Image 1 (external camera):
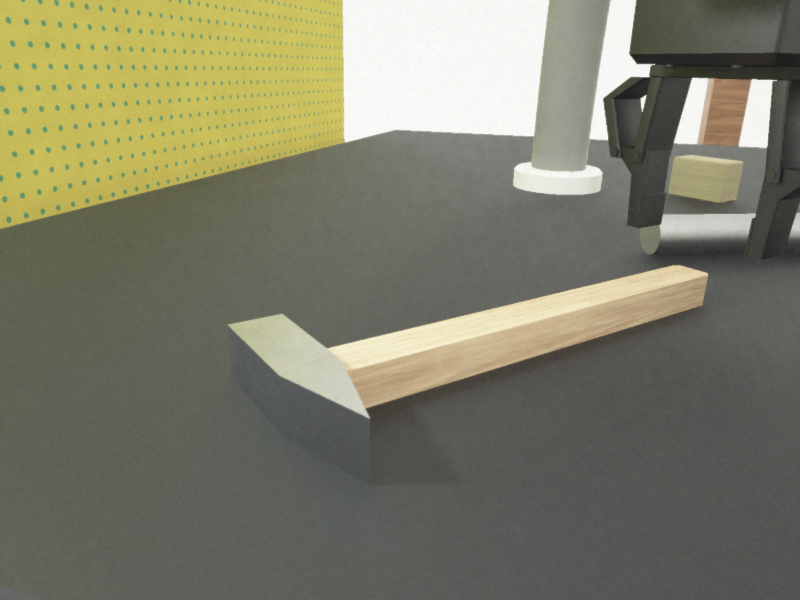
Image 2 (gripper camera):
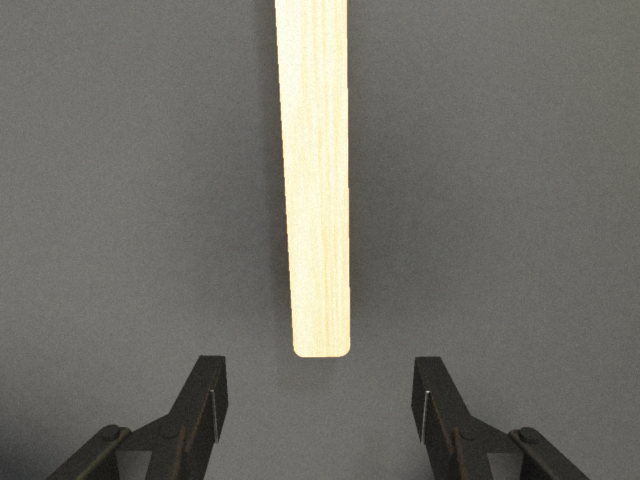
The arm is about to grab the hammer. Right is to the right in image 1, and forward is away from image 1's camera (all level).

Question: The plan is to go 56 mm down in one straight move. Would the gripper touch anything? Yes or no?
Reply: Yes
